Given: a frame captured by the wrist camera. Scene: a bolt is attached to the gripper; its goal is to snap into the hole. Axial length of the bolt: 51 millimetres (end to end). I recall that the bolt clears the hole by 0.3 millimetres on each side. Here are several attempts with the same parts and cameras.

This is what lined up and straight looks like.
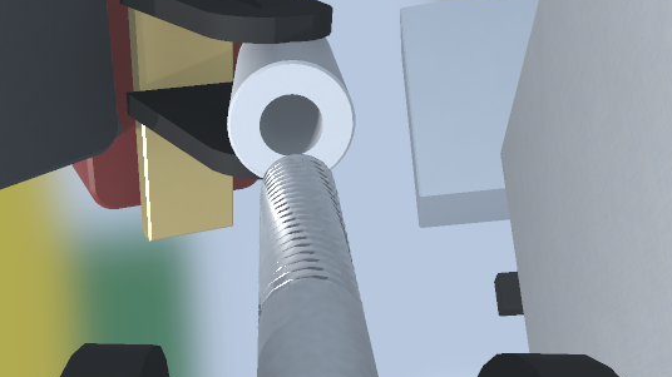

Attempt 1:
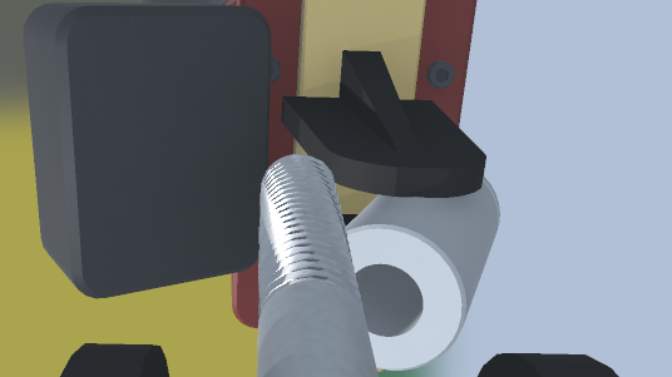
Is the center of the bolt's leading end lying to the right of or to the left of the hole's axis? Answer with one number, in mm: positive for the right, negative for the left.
-9.7
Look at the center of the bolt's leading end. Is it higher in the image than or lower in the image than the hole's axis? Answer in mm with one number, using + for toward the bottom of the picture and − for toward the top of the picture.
-12.0
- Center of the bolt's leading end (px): (297, 187)

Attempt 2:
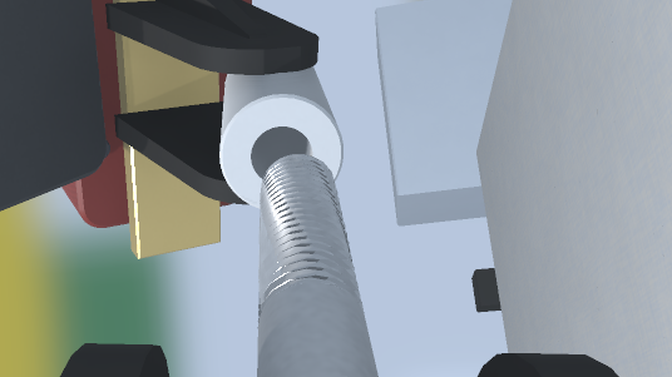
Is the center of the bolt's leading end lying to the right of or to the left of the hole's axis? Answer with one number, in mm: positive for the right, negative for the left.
1.2
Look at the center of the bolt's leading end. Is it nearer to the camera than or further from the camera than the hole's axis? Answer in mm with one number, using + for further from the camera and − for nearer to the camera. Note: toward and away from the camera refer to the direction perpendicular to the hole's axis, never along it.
-4.5
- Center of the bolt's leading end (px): (297, 187)
